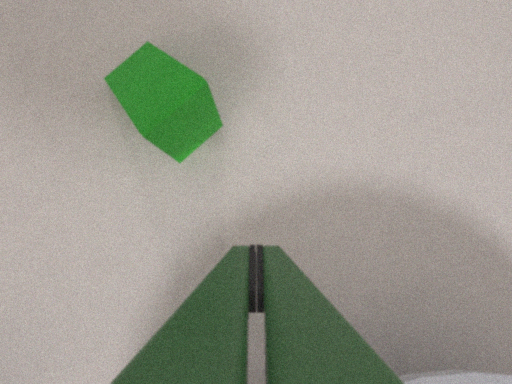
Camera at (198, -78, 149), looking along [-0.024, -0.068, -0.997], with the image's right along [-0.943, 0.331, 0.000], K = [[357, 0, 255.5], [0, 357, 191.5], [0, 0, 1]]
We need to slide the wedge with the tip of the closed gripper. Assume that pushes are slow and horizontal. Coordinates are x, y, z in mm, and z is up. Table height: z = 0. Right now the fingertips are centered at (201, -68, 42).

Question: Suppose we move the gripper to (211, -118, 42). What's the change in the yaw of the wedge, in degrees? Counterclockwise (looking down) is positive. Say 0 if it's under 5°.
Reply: 0
